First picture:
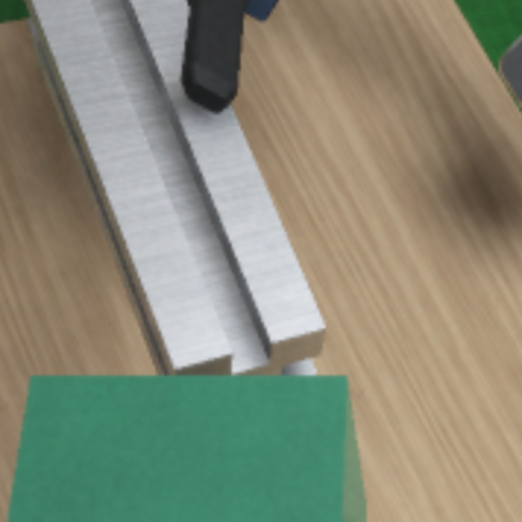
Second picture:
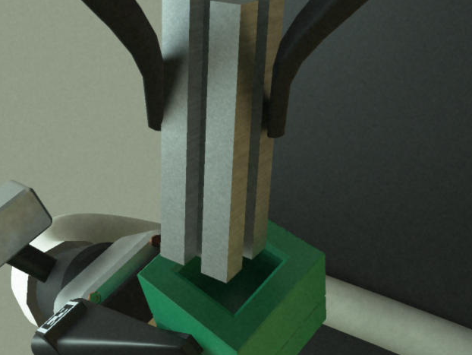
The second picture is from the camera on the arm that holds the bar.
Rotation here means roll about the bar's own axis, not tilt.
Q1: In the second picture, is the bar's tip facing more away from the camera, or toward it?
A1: away

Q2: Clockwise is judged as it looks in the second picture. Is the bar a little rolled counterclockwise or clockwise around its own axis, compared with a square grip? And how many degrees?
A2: 28° clockwise
